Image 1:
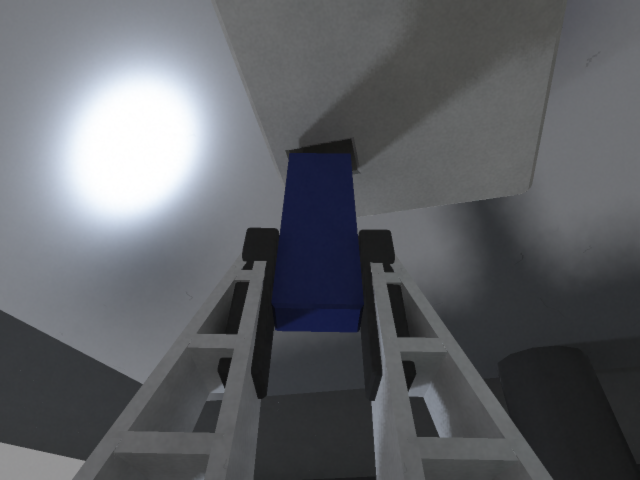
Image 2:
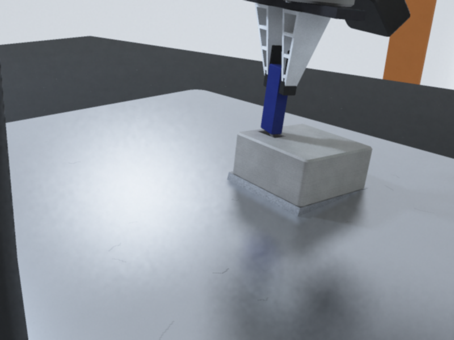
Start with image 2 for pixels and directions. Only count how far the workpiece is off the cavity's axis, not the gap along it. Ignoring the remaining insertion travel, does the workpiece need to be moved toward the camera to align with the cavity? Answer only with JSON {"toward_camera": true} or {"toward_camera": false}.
{"toward_camera": true}
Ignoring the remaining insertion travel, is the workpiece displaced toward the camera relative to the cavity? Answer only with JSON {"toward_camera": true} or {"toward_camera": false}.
{"toward_camera": false}
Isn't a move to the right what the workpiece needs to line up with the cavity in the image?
Yes
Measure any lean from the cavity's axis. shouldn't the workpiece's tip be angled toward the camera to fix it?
yes
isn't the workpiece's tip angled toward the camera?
no
